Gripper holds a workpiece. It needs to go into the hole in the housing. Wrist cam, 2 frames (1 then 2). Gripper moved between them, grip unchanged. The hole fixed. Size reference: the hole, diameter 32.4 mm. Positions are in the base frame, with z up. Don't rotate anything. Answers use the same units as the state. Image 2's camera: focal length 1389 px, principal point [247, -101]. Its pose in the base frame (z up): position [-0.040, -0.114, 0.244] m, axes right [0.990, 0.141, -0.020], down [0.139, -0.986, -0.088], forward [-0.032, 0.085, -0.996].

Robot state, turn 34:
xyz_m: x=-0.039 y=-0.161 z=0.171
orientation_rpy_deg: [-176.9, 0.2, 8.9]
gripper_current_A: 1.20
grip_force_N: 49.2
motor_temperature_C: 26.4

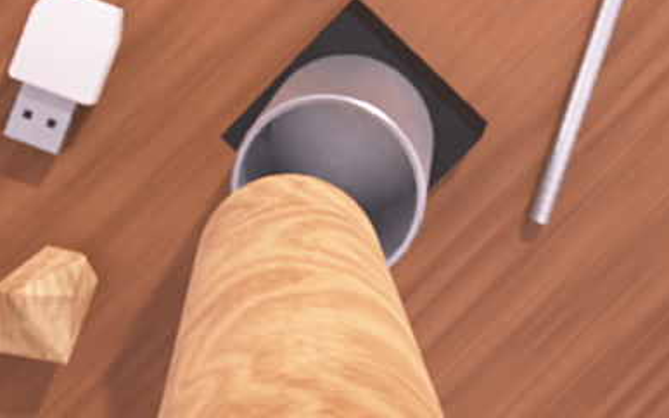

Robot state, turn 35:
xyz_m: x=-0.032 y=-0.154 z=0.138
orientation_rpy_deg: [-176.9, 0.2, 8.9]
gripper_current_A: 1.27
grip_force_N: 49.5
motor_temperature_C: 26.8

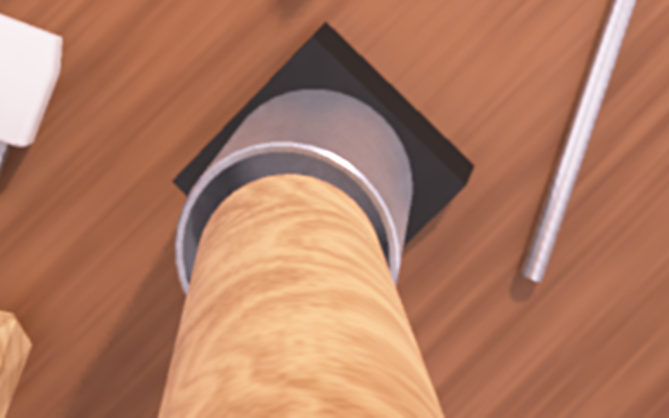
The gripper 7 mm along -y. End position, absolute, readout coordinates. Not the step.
x=-0.032 y=-0.161 z=0.138

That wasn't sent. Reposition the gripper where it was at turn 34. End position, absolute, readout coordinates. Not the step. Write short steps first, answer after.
Now at x=-0.032 y=-0.154 z=0.138
Move by x=-0.007 y=-0.007 z=0.033
x: -0.032 - 0.007 = -0.039
y: -0.154 - 0.007 = -0.161
z: 0.138 + 0.033 = 0.171
Answer: x=-0.039 y=-0.161 z=0.171
